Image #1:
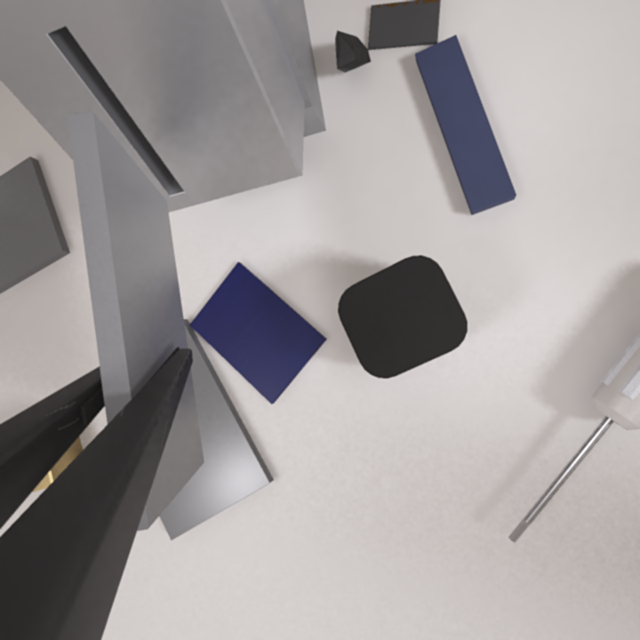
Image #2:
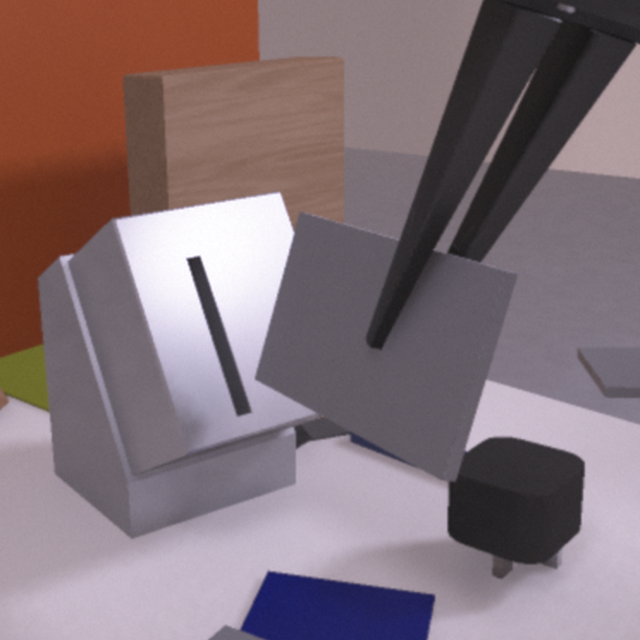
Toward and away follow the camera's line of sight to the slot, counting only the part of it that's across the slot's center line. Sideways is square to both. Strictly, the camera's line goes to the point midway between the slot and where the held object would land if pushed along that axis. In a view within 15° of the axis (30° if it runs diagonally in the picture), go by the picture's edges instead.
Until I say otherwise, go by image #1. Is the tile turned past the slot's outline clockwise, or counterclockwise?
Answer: clockwise
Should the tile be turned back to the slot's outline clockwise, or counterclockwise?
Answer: counterclockwise
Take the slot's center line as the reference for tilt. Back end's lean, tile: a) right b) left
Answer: a
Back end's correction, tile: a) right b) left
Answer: b
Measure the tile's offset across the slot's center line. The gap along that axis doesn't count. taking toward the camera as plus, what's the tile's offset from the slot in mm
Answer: +11.0 mm
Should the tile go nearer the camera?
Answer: No
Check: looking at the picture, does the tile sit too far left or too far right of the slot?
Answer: Too far right
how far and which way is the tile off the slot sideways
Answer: 4.8 mm right
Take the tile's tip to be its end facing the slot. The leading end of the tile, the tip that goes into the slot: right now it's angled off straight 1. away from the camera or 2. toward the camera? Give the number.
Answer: 2
